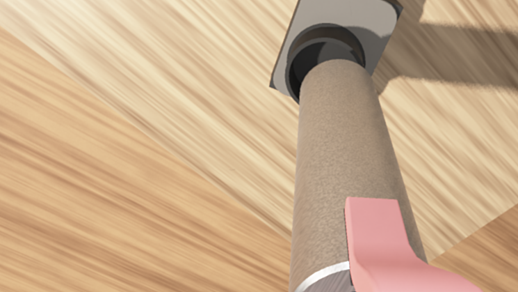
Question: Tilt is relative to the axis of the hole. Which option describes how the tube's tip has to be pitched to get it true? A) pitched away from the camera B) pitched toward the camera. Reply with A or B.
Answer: A

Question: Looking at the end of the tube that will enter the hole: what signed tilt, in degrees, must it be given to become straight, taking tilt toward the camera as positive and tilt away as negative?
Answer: -4°

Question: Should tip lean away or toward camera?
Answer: away

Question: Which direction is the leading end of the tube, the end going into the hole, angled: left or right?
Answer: left

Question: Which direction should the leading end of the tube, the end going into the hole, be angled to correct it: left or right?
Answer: right

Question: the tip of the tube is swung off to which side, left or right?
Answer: left

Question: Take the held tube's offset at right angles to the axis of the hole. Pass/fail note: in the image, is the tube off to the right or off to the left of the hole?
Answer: Off to the right
